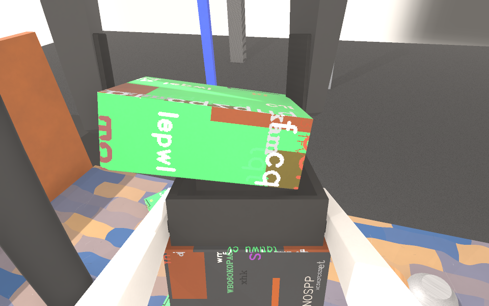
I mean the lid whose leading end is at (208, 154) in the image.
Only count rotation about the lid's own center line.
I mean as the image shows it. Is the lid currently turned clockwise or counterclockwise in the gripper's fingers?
clockwise
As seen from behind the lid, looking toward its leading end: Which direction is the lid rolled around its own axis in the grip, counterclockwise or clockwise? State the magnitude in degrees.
clockwise, 14 degrees
